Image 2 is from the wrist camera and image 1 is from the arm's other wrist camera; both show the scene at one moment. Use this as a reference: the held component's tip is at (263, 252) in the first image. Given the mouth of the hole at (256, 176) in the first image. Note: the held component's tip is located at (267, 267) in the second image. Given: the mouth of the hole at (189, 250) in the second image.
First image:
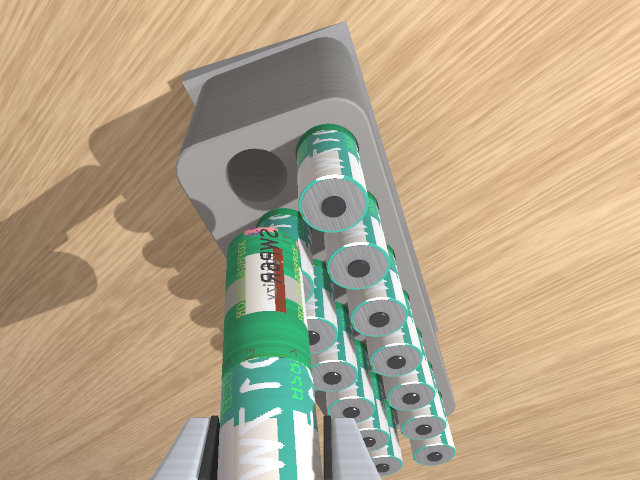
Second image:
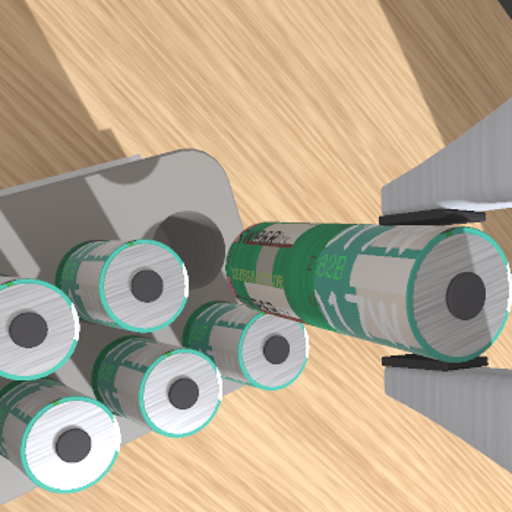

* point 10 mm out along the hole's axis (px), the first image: (255, 191)
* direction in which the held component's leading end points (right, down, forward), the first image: [-0.10, -0.70, 0.71]
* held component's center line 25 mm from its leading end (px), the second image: (319, 274)
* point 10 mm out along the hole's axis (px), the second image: (205, 250)
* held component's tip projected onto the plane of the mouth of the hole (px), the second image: (189, 265)
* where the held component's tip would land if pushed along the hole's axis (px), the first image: (268, 175)

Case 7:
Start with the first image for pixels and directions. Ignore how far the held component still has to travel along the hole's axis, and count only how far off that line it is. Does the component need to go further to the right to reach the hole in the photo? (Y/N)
N

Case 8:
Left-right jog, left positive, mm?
4.2 mm

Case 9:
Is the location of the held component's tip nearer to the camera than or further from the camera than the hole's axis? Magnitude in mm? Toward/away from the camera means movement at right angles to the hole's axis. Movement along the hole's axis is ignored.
0.6 mm nearer

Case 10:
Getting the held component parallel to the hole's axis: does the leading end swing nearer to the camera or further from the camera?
further

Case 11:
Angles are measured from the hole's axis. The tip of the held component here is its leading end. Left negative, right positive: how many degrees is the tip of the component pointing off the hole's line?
-4°

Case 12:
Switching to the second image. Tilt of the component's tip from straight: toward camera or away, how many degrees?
Away, 5°

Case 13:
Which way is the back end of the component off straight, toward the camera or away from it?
Toward the camera, by 5°.
